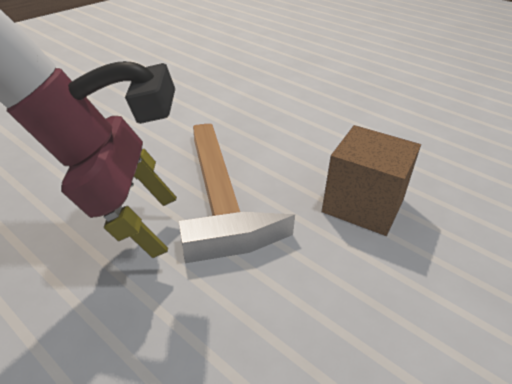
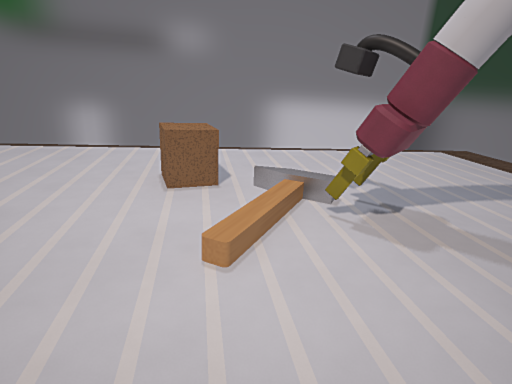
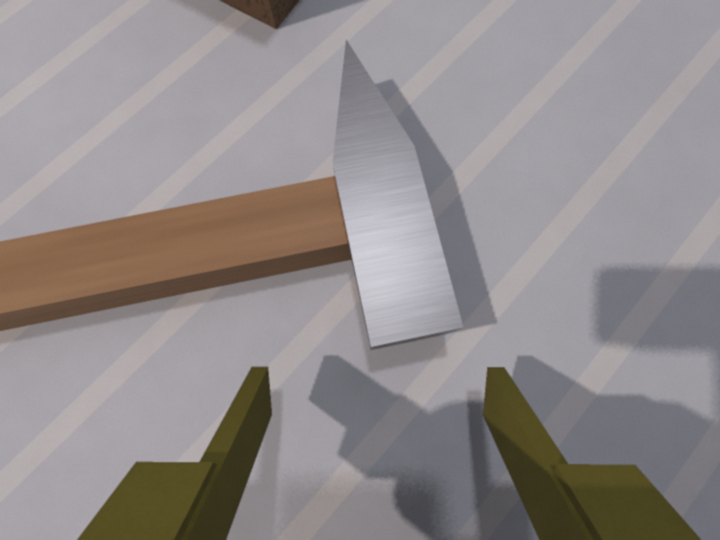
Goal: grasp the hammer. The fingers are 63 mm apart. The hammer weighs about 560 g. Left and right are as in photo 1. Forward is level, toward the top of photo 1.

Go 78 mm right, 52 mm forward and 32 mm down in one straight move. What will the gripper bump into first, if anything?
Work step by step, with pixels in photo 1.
Path of the gripper's tip: (166, 226) to (250, 214)
Height above the table: 23 mm to -9 mm
After 15 mm, a finger hits the hammer at (183, 245).
Answer: The hammer
